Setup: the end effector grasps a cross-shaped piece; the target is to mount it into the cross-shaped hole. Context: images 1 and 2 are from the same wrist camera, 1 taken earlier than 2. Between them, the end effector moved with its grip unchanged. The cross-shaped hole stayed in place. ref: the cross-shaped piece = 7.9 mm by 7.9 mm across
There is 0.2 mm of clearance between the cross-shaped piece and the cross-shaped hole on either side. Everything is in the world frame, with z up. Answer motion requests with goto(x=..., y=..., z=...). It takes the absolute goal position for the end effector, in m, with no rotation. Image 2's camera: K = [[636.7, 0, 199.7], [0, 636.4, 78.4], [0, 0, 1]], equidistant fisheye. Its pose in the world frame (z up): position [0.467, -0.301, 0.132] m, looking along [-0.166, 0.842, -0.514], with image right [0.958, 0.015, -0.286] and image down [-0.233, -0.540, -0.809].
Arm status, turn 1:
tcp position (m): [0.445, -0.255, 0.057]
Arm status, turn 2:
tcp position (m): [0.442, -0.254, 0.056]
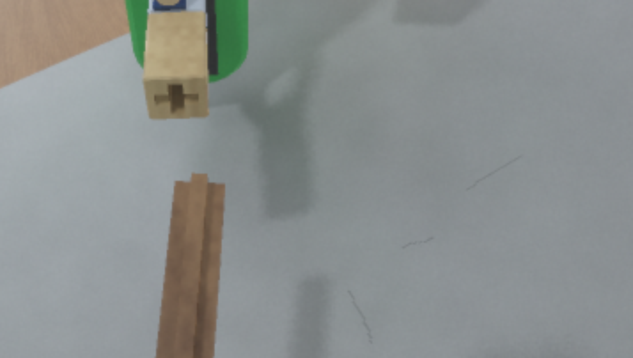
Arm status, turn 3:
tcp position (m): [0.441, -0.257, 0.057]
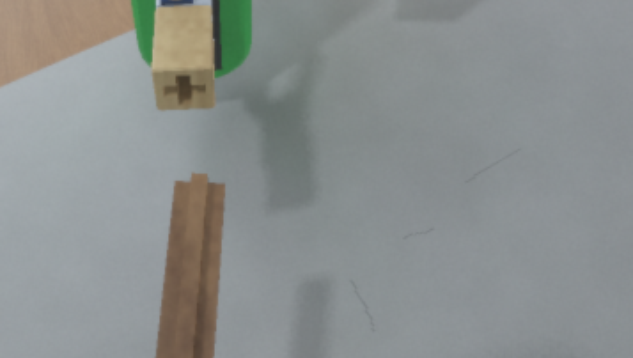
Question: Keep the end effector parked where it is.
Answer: goto(x=0.441, y=-0.257, z=0.057)
